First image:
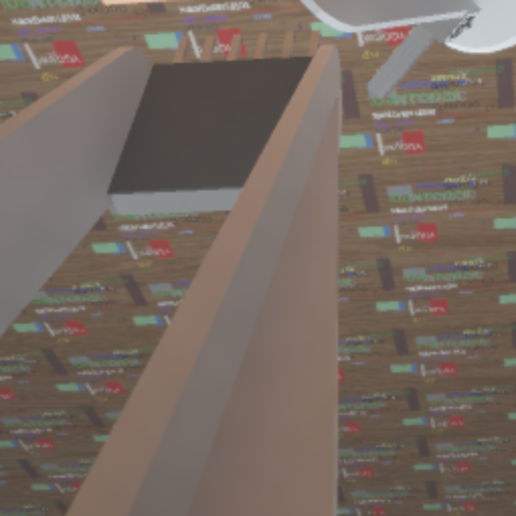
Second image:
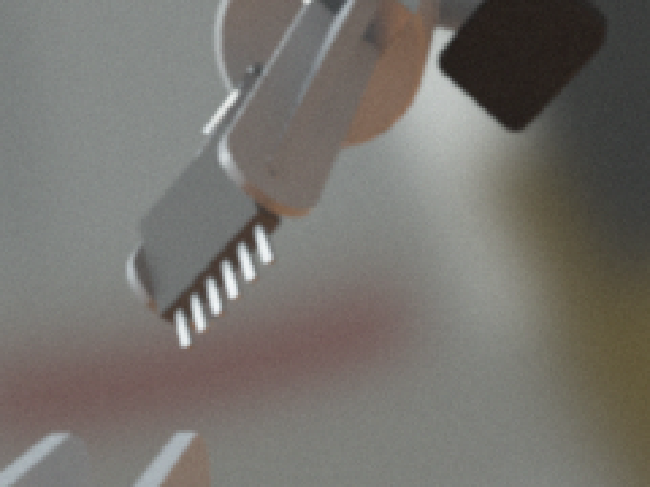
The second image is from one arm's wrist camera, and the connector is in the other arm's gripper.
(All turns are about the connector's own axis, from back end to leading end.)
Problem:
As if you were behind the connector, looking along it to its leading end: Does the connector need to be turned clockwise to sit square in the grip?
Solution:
yes

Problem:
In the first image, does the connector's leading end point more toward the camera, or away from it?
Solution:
away

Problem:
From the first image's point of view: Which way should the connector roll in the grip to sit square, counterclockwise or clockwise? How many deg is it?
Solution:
clockwise, 3 deg
